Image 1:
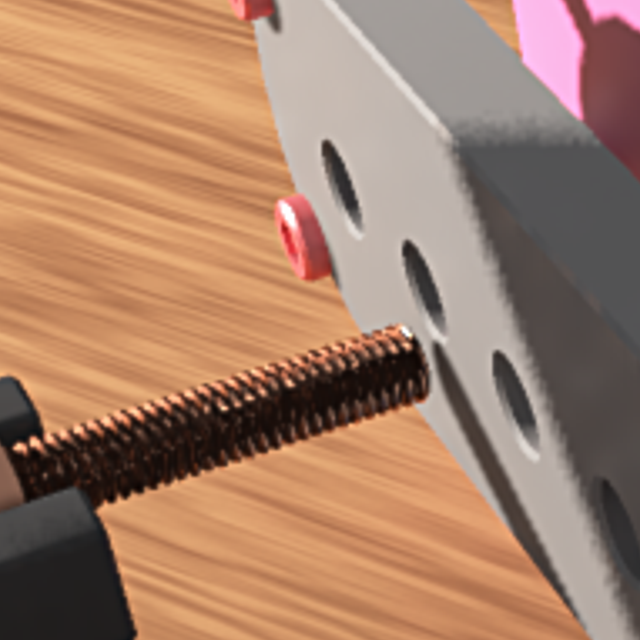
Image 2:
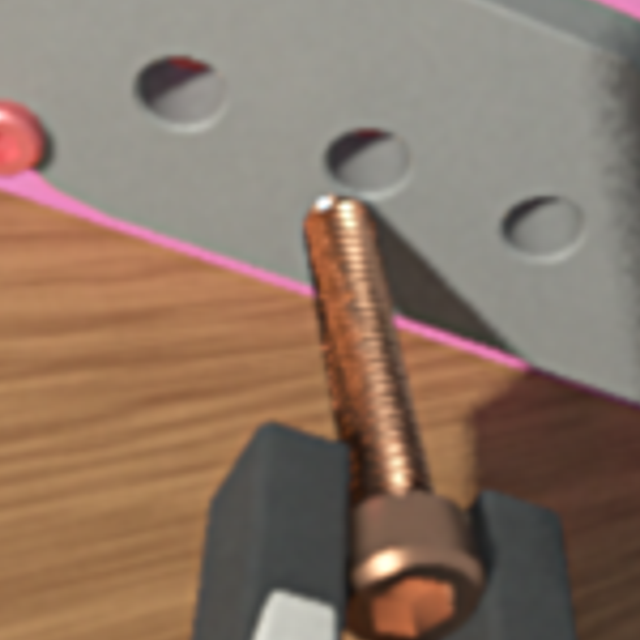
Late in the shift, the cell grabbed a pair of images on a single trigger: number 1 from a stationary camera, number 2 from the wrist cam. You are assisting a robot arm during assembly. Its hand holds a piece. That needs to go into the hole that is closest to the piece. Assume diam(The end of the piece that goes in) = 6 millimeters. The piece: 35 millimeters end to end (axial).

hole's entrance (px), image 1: [424, 292]
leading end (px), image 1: [412, 362]
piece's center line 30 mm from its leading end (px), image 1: [8, 492]
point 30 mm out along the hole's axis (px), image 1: [5, 432]
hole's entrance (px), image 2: [368, 164]
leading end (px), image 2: [336, 222]
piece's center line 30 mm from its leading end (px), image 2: [398, 537]
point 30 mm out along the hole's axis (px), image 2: [362, 482]
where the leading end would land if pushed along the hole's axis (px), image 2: [337, 207]
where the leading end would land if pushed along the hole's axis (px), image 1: [435, 354]
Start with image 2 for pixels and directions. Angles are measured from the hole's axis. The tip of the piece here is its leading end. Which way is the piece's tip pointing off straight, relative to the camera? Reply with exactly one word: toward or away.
away
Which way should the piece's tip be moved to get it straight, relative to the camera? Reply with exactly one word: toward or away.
toward
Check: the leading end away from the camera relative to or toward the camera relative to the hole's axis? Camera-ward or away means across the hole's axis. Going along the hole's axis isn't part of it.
away
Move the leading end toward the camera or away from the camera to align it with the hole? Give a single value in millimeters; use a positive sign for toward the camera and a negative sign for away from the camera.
+4.8
